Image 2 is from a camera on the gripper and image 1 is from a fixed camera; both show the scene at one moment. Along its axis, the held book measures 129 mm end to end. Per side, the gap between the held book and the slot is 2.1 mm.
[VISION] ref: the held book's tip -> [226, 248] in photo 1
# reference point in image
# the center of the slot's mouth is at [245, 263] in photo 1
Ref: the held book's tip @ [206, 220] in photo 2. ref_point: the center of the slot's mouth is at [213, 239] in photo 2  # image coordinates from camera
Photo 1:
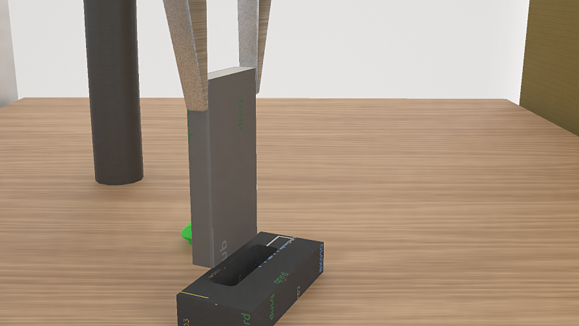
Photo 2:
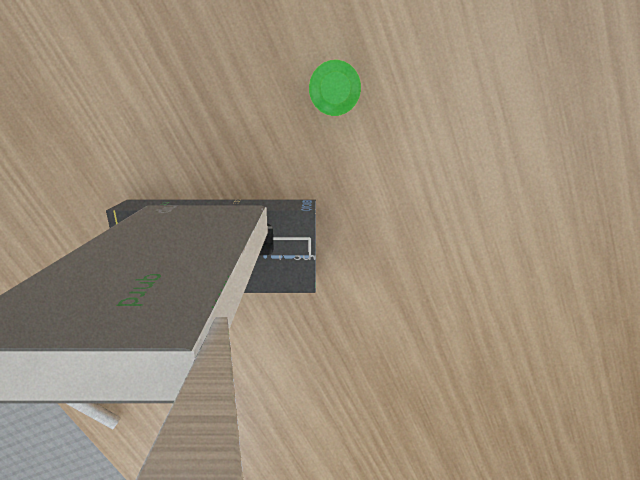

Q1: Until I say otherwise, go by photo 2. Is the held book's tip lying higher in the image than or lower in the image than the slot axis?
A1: Higher
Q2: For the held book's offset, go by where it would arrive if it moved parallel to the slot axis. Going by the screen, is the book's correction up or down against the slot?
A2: The correction is down on the screen.
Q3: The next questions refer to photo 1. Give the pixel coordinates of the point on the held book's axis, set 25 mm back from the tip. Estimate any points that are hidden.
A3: [225, 216]
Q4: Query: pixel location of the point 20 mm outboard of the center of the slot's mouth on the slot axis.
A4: [245, 238]
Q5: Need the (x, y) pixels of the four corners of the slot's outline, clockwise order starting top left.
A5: [206, 281], [255, 243], [279, 248], [234, 287]
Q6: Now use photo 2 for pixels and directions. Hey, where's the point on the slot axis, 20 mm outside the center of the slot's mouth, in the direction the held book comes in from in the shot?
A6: [204, 251]
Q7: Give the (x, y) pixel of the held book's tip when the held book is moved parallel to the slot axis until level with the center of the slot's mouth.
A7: [211, 215]
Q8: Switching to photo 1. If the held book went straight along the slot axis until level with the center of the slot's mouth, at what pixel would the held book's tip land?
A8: [226, 260]
